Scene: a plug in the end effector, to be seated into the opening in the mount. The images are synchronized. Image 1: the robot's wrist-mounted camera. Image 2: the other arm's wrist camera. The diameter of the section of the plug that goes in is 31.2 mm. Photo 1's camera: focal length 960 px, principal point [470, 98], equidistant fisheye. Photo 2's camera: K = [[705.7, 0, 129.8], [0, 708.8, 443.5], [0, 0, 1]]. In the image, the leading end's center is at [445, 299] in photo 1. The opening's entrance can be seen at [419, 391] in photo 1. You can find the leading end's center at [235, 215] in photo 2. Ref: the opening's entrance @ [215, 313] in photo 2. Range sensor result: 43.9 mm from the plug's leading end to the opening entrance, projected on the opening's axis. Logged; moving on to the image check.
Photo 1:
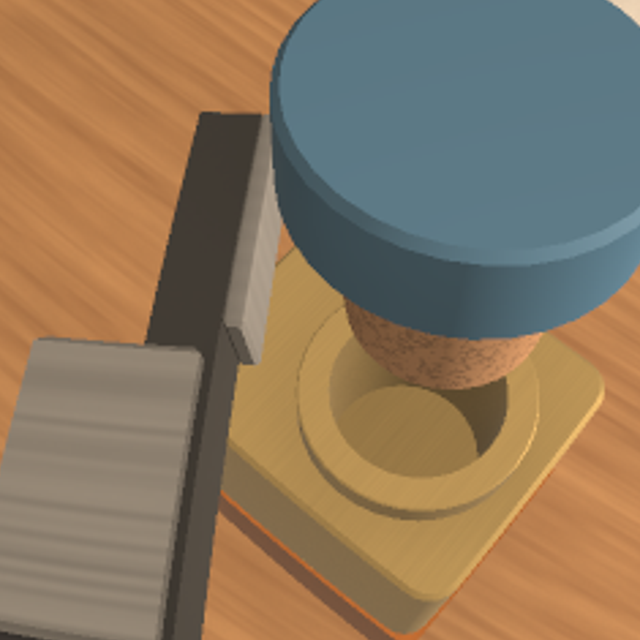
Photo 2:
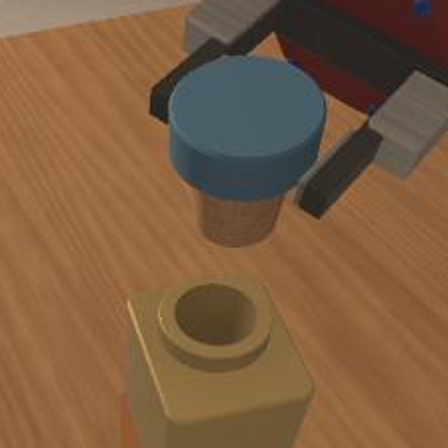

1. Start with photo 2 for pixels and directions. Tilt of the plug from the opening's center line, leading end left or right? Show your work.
Leading end at [235, 215]
30 mm back along its center line: [243, 139]
If it were straight, that would be at [249, 132]
The difference has a component of 4.4 px left
At about 3.44 px/mm, that's 4.4 / 3.44 = 1.3 mm
Its tail end leans asin(1.3 / 30) = 2° that way, so its leading end points right
=> Right

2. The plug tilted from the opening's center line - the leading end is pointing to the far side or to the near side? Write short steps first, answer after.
Leading end at [235, 215]
30 mm back along its center line: [243, 139]
If it were straight, that would be at [249, 132]
The difference has a component of 6.9 px to the near side
At about 2.06 px/mm, that's 6.9 / 2.06 = 3.3 mm
Its tail end leans asin(3.3 / 30) = 6° that way, so its leading end points to the far side
=> Far side

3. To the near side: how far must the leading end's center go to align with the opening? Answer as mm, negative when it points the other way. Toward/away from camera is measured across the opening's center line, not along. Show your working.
Photo 2: leading end at [235, 215], opening at [215, 313]
Photo 1: leading end at [445, 299], opening at [419, 391]
Let g be the gap along the axis, d the offset away from photo 2's camera, and s the offset to the right in photo 2
s ≈ 1.0 mm
In photo 2 it looks 32.0 mm out along the axis: 0.69 g + 0.72 d = 32.0
In photo 1 it looks 13.0 mm out along the axis: 0.35 g - 0.73 d - 0.59 s = 13.0
Solving: g = 43.9 mm, d = 2.4 mm
=> 2.4
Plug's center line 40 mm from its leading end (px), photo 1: [483, 92]
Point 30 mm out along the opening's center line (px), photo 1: [435, 324]
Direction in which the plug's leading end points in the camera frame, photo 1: [-0.12, 0.69, 0.71]
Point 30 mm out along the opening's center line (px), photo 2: [225, 252]
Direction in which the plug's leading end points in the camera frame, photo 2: [0.05, 0.46, 0.89]
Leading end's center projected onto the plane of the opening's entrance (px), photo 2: [219, 310]
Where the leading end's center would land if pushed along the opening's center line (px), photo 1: [419, 404]

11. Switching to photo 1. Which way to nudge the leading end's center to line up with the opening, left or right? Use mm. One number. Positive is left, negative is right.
0.5

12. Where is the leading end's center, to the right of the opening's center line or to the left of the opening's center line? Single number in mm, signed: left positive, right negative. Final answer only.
-0.5

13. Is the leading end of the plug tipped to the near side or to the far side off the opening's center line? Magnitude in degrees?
Near side, 6°

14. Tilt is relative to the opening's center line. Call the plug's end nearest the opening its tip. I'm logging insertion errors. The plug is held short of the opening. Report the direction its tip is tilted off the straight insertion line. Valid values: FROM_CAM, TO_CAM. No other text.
TO_CAM
